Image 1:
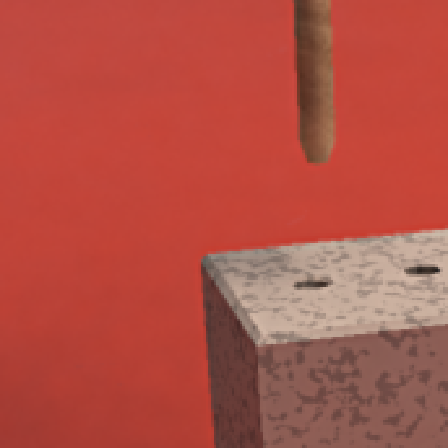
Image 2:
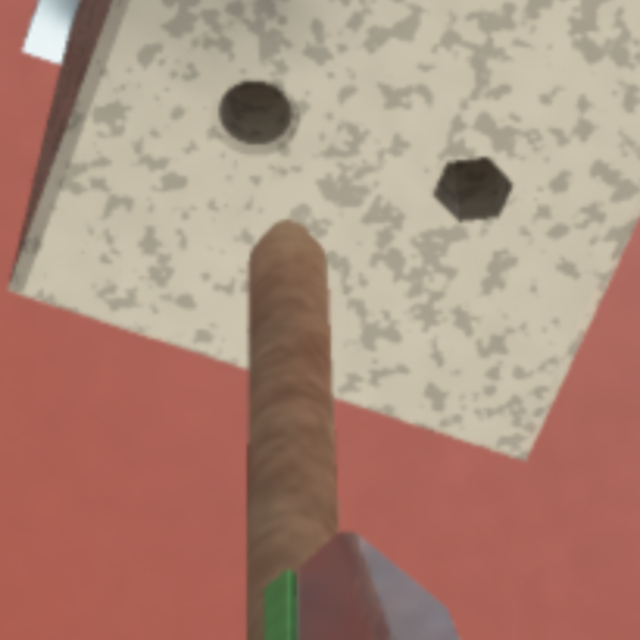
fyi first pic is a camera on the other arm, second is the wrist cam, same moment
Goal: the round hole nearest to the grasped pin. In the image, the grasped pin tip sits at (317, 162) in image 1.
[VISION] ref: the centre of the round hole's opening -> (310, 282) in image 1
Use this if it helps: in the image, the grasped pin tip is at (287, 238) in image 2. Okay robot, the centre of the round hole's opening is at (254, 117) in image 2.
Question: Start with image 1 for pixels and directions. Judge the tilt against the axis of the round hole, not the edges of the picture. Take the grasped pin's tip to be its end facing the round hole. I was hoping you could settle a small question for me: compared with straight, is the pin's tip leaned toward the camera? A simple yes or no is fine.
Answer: Yes
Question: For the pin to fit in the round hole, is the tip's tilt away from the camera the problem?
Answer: No
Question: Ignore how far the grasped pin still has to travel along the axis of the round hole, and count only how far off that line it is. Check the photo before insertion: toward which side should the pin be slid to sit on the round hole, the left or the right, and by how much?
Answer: The left, 2 mm
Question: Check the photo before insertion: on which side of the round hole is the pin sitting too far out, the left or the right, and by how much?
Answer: The right, 2 mm
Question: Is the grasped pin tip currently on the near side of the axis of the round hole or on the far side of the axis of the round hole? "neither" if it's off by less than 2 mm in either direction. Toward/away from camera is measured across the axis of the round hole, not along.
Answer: far side
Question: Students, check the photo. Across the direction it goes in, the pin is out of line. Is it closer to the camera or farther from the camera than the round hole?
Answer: Farther
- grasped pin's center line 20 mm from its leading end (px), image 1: (312, 22)
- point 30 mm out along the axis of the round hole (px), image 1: (299, 80)
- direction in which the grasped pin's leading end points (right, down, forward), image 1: [0.00, 0.94, 0.34]
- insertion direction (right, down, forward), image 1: [0.01, 0.91, 0.41]
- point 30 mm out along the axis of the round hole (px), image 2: (228, 372)
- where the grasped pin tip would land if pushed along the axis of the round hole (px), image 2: (297, 101)
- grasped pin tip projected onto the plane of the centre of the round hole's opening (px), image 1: (323, 276)
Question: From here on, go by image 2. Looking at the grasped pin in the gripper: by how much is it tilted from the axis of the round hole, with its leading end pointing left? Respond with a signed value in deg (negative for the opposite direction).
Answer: 2.8
